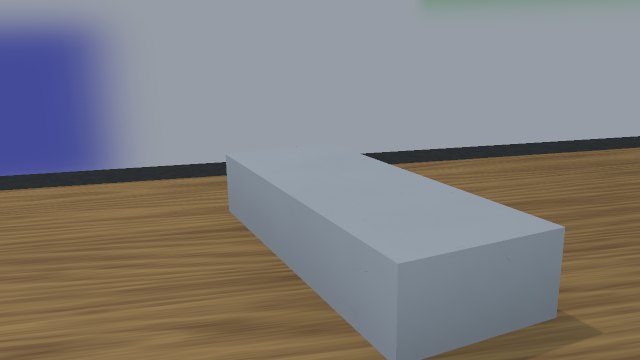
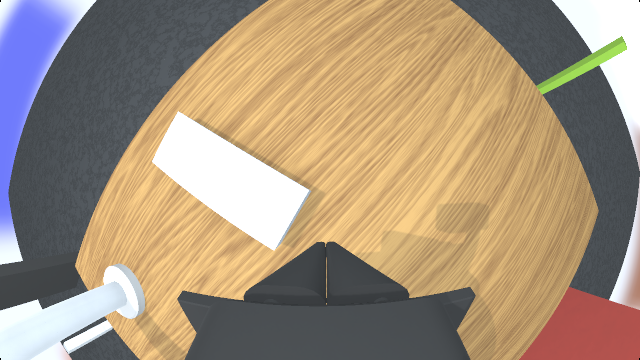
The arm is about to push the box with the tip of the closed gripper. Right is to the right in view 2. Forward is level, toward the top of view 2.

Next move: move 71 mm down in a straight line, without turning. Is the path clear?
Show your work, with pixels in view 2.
Path of the gripper's tip: (325, 249) to (325, 229)
Height above the table: 128 mm to 56 mm
Nothing is in the way.
Answer: Yes.
